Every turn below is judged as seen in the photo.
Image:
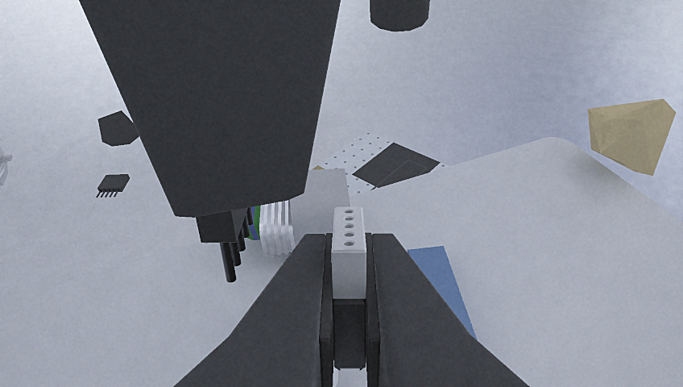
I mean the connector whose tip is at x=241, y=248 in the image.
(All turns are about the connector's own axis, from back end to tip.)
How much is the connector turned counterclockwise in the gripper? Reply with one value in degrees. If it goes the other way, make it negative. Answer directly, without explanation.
-21

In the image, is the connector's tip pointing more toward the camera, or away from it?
Away
